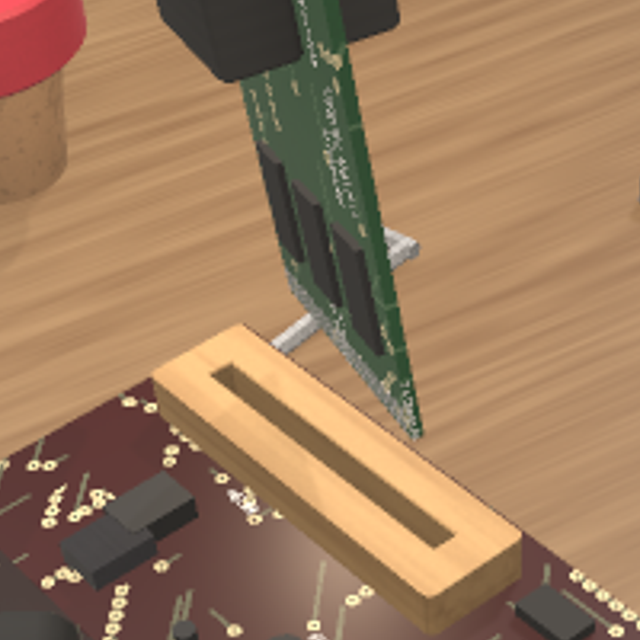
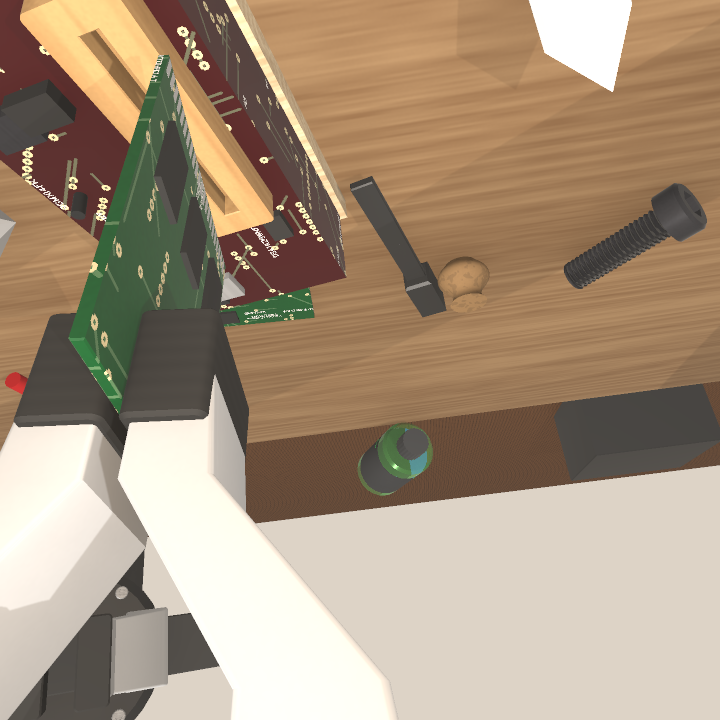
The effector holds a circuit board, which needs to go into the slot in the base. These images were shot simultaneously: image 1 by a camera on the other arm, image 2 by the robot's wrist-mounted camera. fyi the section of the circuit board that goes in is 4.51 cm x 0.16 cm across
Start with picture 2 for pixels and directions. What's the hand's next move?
Swing the circuit board's back end 6° right and 9° away from the camera, pivoting on its leading end. Twist it 18° counterclockwise, as seen from its back end. Move the circuit board 4.7 mm left and 3.1 mm away from the camera. Then push it straight in.
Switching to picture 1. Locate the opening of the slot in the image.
(326, 450)
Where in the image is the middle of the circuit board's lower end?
(352, 358)
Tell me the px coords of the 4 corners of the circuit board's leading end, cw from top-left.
(290, 291), (301, 288), (423, 435), (411, 440)
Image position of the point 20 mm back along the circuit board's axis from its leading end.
(320, 213)
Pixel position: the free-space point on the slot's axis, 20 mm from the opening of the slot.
(312, 327)
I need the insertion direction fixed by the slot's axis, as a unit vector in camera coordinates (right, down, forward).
[0.05, 0.62, 0.78]
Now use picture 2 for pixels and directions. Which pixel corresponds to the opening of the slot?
(173, 140)
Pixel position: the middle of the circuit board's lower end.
(197, 178)
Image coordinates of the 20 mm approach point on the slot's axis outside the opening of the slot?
(169, 221)
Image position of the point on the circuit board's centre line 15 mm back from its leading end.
(187, 233)
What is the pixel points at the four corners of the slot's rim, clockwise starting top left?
(79, 37), (98, 30), (239, 211), (224, 215)
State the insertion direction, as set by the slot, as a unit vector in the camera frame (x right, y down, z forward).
[-0.10, -0.89, 0.44]
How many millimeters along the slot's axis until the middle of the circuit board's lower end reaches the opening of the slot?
12.0 mm
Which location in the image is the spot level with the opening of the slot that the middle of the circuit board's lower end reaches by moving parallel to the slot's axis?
(199, 131)
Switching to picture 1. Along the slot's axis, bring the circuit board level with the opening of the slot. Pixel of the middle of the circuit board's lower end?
(359, 430)
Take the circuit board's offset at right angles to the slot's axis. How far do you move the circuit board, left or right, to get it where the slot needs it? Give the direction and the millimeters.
4.6 mm left
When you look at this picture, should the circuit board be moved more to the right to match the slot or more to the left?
left
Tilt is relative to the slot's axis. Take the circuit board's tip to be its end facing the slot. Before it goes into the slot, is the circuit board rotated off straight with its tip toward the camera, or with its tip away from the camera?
It's rotated with its tip toward the camera.
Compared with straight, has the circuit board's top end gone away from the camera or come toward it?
Away
